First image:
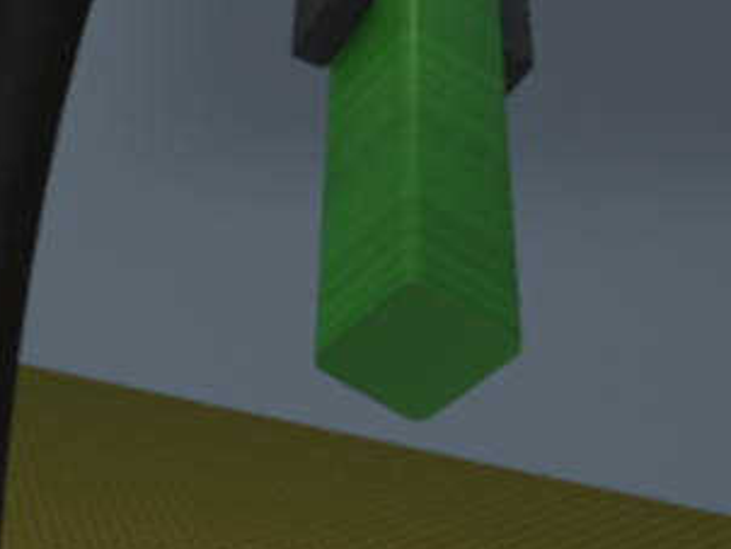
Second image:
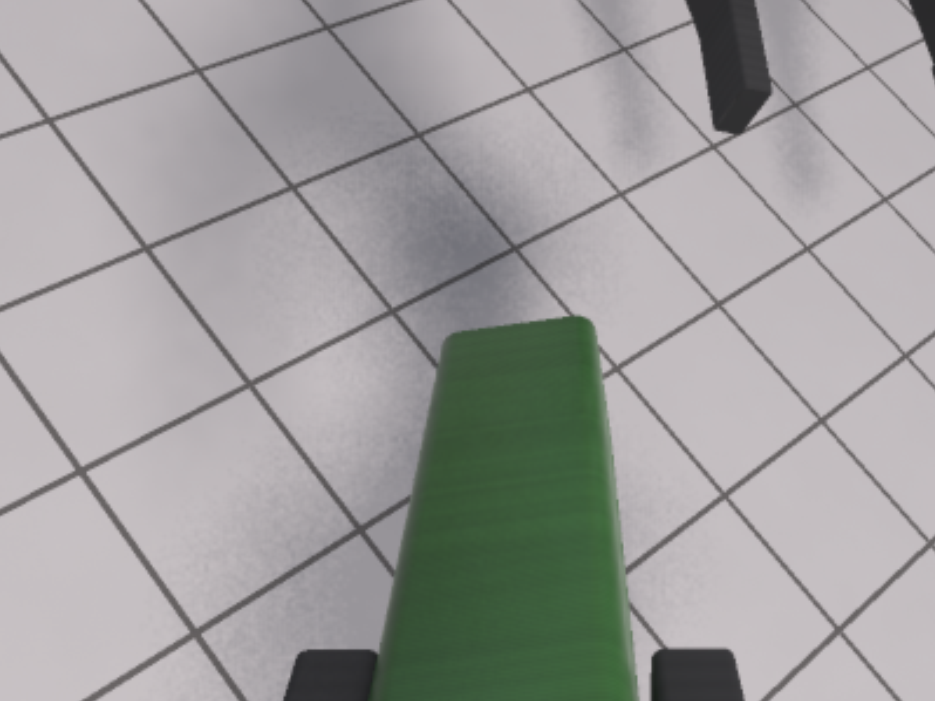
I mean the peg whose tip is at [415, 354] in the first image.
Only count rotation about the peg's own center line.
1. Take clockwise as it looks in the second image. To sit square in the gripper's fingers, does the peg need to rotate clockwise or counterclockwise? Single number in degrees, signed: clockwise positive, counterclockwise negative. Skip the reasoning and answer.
9
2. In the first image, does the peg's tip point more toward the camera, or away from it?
toward
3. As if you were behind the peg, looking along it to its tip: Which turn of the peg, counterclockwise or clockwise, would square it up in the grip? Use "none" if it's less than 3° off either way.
clockwise
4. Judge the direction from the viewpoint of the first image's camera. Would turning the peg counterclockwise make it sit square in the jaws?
yes
